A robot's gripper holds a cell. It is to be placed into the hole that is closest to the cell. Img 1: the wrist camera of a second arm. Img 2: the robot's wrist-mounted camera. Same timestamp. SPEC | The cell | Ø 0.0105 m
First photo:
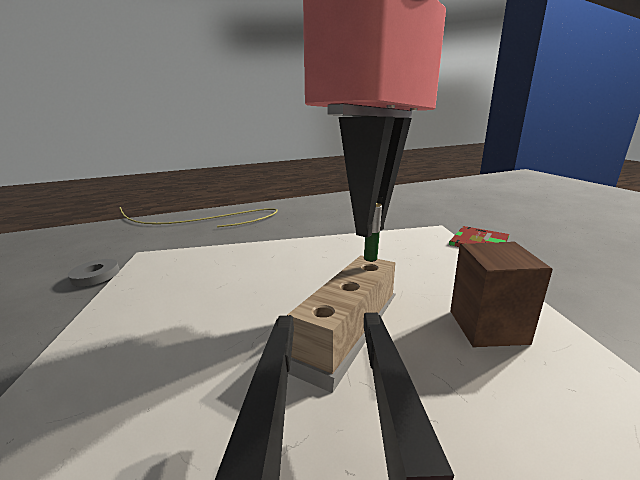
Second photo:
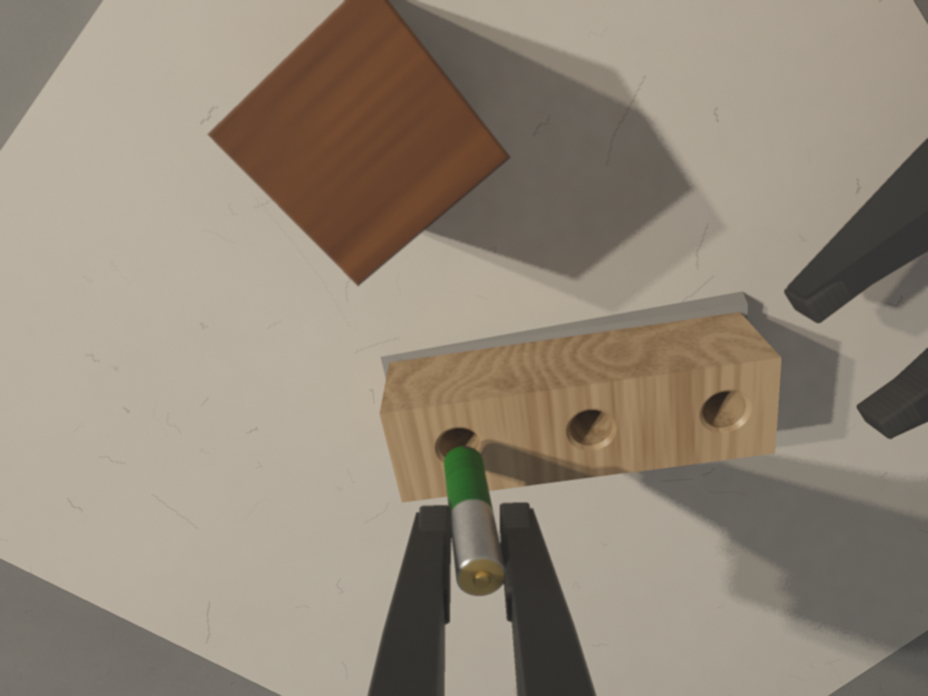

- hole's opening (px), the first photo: (369, 267)
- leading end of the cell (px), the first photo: (370, 258)
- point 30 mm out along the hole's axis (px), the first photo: (371, 230)
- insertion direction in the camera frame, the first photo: [0.00, 0.94, 0.33]
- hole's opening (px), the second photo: (460, 447)
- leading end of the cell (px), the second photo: (463, 462)
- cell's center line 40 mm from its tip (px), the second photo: (479, 564)
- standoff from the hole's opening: 7.6 mm
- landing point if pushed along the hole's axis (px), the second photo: (463, 445)
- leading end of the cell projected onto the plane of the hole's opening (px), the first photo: (369, 267)

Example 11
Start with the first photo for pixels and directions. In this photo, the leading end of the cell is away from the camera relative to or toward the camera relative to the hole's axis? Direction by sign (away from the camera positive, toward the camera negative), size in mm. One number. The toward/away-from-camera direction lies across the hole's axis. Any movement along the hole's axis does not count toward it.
-1.1

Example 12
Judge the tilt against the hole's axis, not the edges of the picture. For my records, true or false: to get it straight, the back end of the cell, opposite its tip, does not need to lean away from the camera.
False

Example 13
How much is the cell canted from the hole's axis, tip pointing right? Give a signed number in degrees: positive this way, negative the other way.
-1
